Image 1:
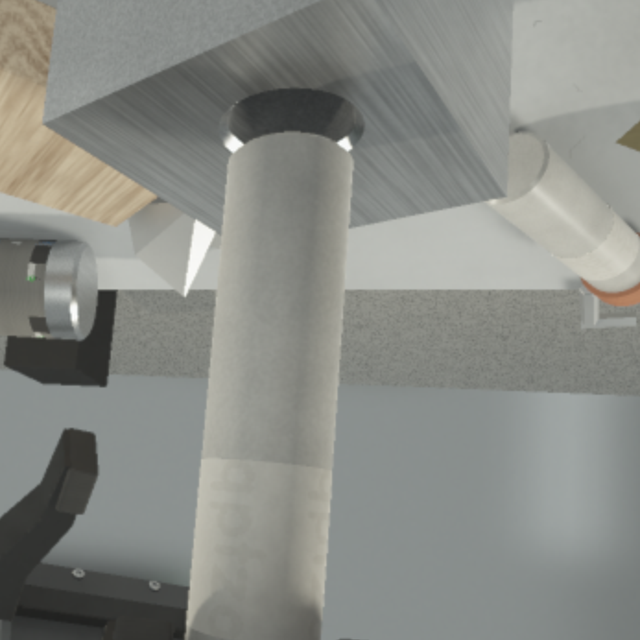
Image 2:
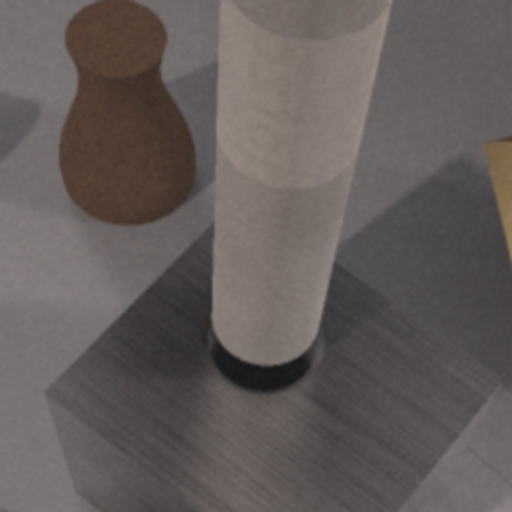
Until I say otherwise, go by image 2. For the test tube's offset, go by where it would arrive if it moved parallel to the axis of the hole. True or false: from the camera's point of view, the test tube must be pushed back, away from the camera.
False
